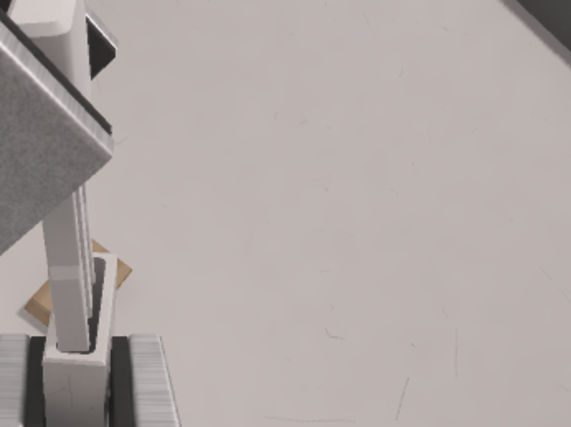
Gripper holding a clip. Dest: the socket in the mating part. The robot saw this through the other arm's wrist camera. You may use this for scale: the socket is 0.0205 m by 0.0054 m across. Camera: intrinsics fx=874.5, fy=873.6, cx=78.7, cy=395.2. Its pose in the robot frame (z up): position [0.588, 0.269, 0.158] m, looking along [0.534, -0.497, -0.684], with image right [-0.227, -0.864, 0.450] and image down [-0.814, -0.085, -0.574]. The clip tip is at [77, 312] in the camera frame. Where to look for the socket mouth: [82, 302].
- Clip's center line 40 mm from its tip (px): [45, 10]
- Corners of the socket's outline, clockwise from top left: [71, 255], [106, 257], [94, 355], [54, 352]
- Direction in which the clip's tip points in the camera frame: [0.09, 0.75, 0.65]
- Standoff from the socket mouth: 1.5 mm
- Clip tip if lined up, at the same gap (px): [82, 294]
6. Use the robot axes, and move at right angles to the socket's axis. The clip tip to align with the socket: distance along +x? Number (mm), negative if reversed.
3.4
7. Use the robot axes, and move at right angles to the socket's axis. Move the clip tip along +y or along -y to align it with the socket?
-y
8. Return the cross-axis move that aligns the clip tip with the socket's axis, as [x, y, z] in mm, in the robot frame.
[3.4, -1.6, 0.2]
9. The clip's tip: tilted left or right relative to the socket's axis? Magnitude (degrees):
Right, 5°
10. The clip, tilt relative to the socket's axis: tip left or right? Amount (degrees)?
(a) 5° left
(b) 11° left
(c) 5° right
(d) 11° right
c
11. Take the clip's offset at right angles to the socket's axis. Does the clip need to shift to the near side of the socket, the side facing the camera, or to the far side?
far
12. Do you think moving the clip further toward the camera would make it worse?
Yes
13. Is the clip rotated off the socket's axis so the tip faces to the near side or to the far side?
Near side
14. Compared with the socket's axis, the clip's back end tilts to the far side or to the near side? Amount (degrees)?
Far side, 7°
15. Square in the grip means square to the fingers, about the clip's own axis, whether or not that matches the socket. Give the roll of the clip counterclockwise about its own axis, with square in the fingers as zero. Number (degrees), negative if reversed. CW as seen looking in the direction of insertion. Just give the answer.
-1
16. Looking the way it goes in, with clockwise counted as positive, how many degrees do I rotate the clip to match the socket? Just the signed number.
+3
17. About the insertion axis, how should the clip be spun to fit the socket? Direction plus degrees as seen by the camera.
CW 3°
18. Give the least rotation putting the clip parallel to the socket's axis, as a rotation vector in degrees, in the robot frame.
[3, -7, 3]
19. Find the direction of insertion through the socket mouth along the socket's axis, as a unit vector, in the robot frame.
[-0.15, -0.43, -0.89]
